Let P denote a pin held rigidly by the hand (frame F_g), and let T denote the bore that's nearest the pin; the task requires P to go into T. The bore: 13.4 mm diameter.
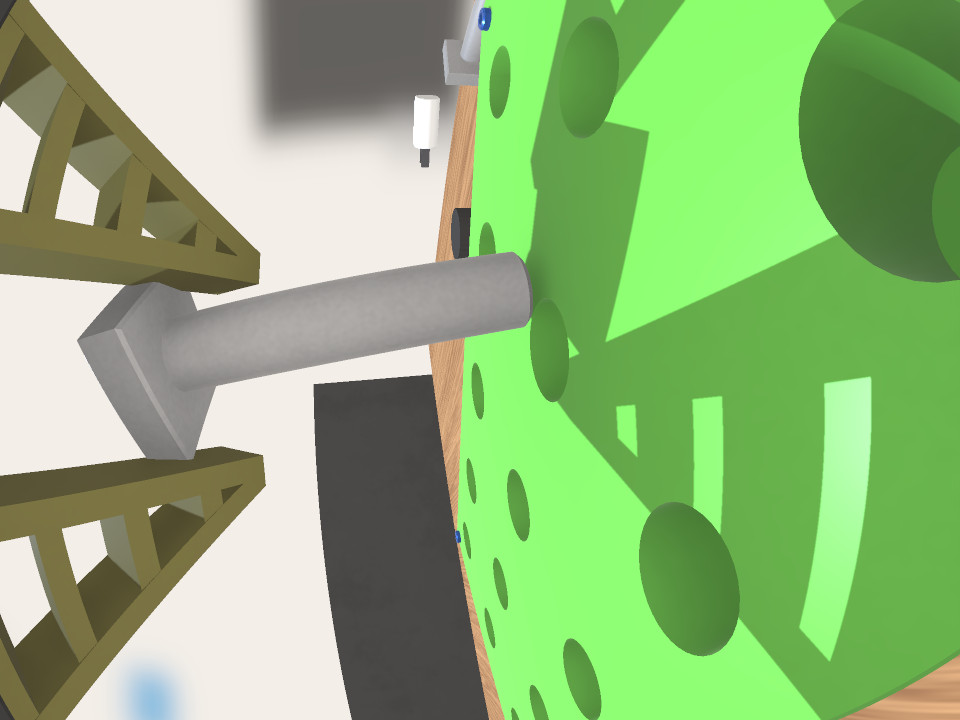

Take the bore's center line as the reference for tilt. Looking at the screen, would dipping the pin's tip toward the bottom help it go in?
Yes

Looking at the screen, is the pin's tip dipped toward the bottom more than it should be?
No

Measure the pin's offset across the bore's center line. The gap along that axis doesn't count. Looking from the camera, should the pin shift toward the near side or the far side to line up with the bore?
Near side

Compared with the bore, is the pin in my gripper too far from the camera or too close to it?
It's too far from the camera.

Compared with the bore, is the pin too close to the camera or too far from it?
Too far

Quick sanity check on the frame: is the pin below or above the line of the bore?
Above

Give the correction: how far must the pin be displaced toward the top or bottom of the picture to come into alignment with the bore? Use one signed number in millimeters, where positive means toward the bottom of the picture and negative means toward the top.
+8 mm

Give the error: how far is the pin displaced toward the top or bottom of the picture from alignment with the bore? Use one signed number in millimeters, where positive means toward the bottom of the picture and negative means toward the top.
-8 mm
